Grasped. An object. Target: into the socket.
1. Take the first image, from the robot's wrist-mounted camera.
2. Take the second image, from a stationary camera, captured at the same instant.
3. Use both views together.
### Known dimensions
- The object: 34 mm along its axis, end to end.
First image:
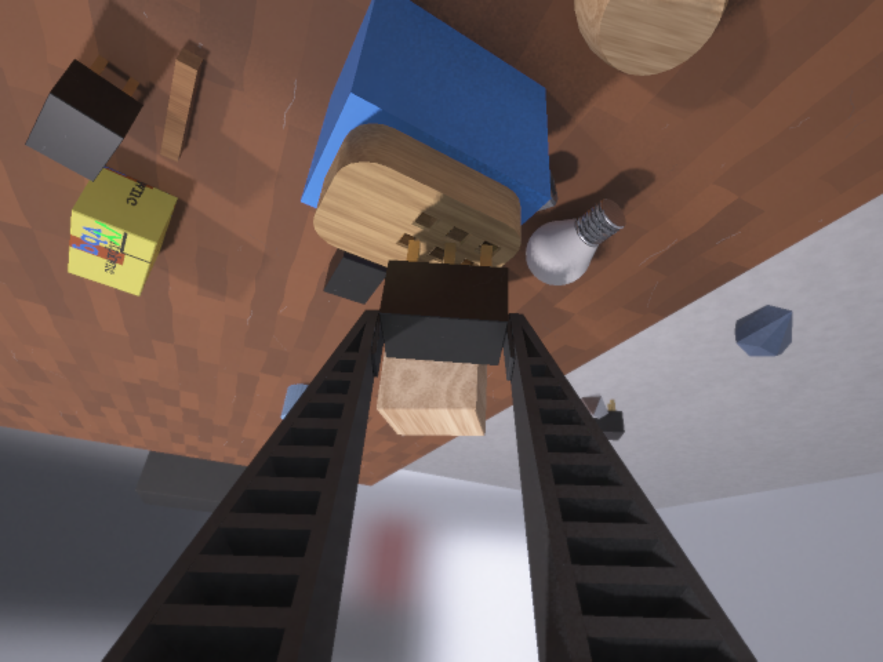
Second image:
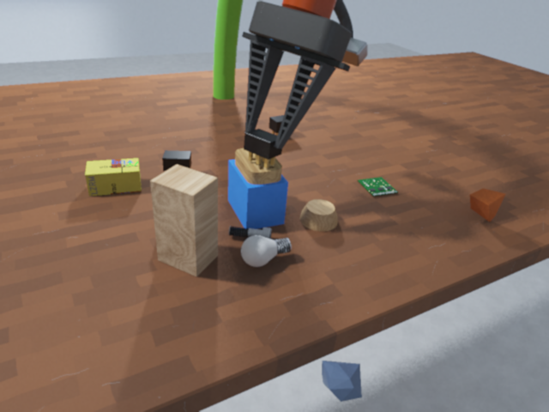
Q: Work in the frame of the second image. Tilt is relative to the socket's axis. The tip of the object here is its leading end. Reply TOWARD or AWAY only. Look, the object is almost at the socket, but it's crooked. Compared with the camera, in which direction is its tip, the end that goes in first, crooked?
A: TOWARD
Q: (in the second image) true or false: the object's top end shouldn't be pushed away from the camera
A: true
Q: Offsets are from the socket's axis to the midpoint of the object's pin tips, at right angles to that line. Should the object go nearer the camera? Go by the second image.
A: No
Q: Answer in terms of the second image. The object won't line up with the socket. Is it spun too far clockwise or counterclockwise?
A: It's spun 30° too far counterclockwise.
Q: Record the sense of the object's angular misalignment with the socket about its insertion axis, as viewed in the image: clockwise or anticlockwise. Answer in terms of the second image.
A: anticlockwise
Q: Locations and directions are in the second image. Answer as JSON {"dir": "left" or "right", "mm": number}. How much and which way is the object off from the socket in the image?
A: {"dir": "left", "mm": 1.8}
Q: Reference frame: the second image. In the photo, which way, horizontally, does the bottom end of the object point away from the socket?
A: Left
